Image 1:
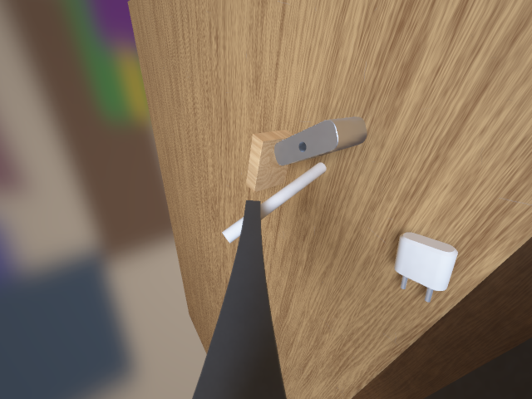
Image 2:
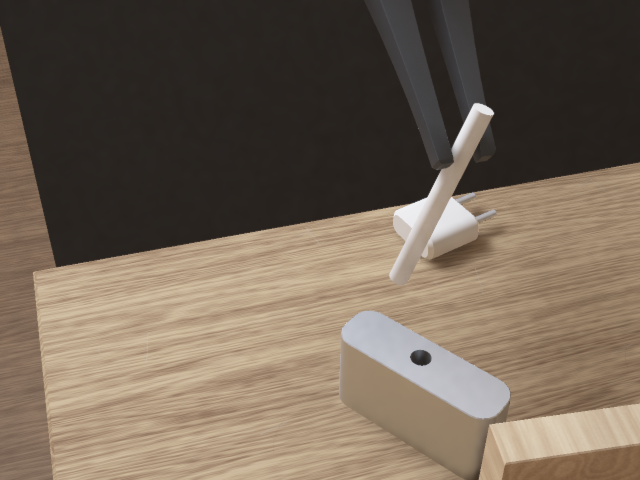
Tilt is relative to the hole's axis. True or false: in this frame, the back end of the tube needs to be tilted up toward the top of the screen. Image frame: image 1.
True

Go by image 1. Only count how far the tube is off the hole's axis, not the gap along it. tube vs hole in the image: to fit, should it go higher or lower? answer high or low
high

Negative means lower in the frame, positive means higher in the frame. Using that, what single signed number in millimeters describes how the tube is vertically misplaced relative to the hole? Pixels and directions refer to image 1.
-20.7 mm

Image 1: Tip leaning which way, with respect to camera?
Toward the camera.

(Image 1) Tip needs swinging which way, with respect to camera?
Away from the camera.

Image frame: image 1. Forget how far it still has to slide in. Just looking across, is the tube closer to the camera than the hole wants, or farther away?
closer
